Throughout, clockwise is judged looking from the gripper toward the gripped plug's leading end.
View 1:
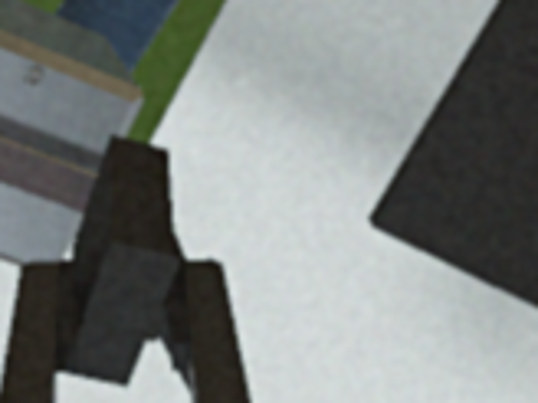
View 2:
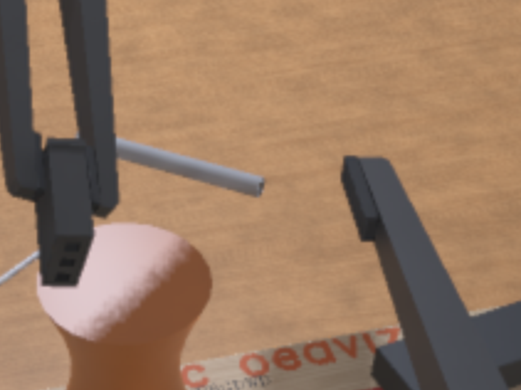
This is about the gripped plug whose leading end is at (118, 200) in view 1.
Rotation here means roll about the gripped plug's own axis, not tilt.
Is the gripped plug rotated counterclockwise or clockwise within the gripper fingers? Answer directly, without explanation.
Clockwise
